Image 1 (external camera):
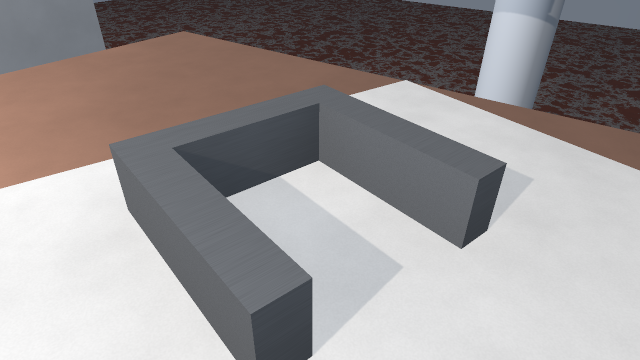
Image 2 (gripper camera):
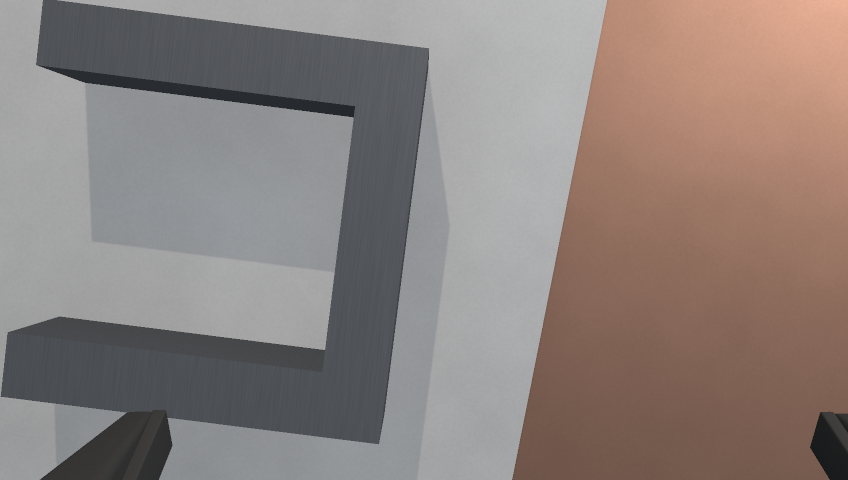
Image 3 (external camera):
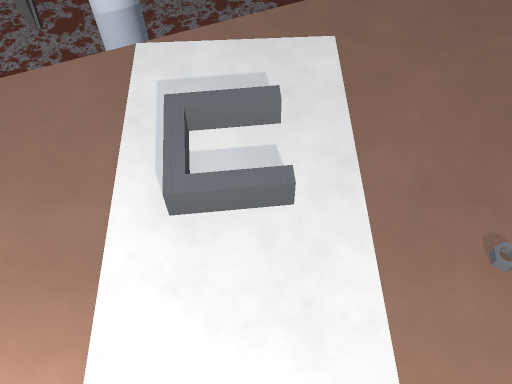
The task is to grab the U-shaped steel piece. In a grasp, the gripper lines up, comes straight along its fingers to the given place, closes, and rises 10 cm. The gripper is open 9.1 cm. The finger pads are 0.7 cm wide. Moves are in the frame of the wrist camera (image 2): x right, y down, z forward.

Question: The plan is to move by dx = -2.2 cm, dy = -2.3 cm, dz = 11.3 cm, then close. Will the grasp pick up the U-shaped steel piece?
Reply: No
